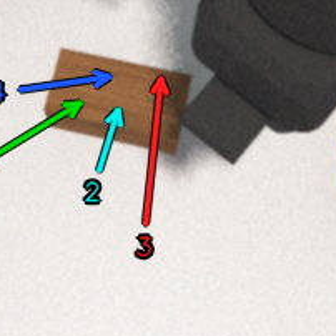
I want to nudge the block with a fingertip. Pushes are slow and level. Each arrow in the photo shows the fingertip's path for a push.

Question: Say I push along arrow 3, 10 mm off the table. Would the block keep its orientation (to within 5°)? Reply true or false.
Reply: false

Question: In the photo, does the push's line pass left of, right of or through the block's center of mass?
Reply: Right of it

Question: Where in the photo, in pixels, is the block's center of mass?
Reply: (118, 101)

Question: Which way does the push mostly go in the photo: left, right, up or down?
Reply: up

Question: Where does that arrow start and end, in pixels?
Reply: From (145, 223) to (161, 78)
